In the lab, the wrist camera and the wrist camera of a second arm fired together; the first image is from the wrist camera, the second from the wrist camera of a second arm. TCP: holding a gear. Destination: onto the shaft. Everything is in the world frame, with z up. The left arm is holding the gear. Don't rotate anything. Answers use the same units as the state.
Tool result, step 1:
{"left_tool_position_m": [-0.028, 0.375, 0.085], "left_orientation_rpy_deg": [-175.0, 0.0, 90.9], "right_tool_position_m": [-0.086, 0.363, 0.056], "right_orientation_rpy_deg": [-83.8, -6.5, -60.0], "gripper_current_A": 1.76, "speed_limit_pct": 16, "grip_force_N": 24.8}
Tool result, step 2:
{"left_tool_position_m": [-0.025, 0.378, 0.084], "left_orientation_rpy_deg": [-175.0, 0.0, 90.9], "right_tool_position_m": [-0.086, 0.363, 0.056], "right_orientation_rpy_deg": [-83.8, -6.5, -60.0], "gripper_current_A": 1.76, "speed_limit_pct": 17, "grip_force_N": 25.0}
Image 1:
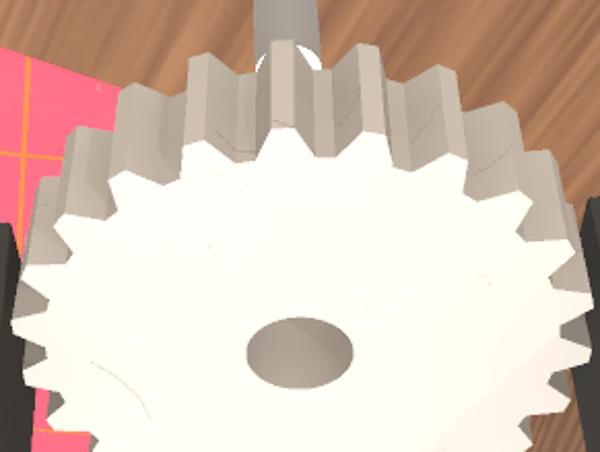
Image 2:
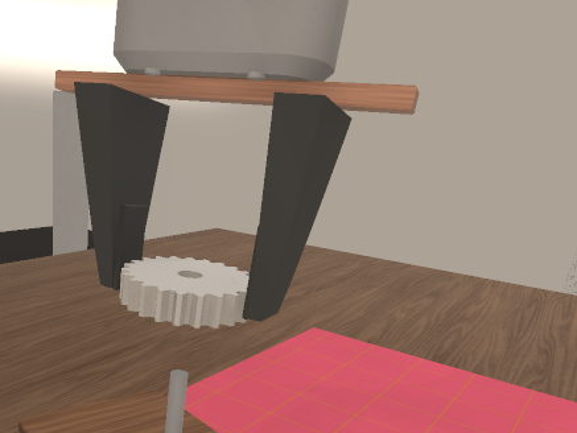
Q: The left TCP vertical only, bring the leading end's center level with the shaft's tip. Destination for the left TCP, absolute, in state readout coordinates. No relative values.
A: [-0.025, 0.378, 0.056]
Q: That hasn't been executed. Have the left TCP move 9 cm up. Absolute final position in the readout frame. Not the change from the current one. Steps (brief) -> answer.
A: Now at [-0.025, 0.378, 0.084]
Move by [0.000, 0.000, 0.090]
x: -0.025 + 0.000 = -0.025
y: 0.378 + 0.000 = 0.378
z: 0.084 + 0.090 = 0.174
So: [-0.025, 0.378, 0.174]
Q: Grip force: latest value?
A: 25.0 N
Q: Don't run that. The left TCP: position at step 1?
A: [-0.028, 0.375, 0.085]
